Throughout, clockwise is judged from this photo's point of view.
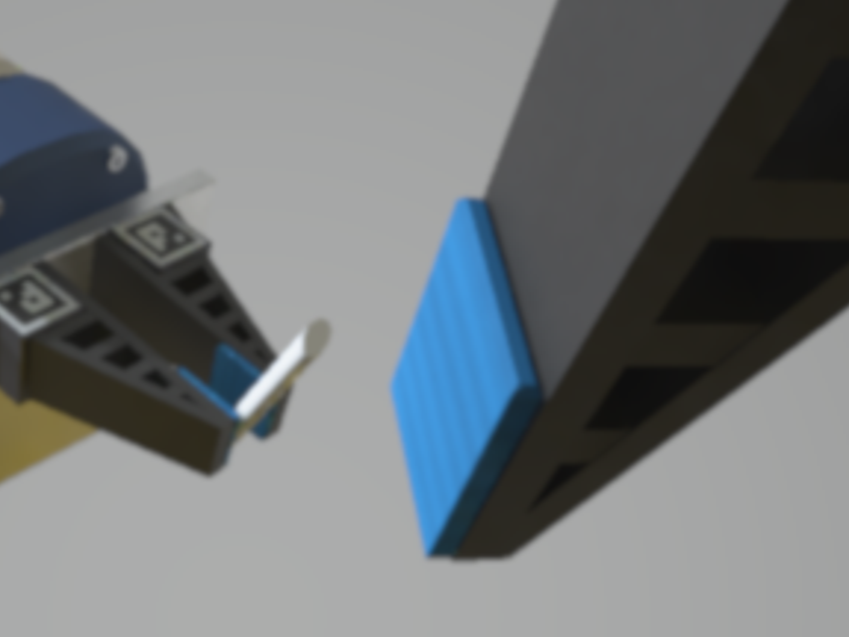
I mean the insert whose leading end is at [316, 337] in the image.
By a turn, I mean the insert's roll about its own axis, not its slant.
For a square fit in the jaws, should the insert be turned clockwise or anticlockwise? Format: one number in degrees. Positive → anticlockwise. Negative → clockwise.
-18
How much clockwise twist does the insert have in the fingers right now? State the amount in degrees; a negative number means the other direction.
-18
